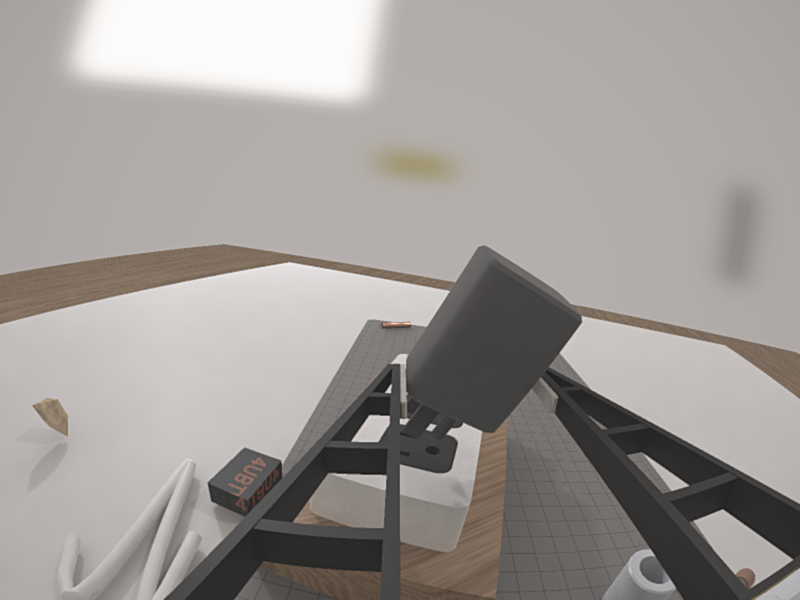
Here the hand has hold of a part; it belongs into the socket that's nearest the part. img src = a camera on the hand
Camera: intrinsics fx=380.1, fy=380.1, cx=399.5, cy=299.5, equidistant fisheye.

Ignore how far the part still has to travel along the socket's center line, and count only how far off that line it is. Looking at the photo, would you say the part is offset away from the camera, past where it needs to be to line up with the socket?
No
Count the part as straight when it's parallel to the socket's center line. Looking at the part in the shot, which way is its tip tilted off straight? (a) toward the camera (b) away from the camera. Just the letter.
b
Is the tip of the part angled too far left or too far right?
Too far left
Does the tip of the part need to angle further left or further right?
Further right
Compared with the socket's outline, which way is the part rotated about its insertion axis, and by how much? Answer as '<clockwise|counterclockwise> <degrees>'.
counterclockwise 15
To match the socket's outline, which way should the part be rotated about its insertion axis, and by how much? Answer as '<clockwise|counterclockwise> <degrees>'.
clockwise 15
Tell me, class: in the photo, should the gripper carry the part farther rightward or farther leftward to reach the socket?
It should carry it farther leftward.
